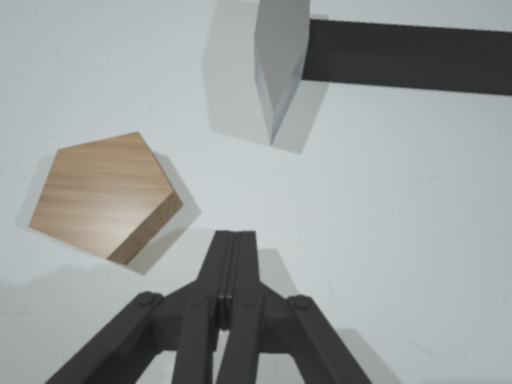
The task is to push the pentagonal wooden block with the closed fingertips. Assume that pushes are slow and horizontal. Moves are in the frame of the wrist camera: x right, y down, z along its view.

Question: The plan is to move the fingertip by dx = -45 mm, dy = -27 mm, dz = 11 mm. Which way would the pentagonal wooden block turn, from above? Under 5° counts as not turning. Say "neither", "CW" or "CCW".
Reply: CCW

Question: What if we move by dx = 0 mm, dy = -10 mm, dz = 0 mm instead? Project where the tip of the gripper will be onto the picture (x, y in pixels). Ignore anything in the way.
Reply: [235, 223]

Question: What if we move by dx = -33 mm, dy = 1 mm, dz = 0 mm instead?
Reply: [160, 248]

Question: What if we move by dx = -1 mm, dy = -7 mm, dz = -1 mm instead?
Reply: [233, 228]
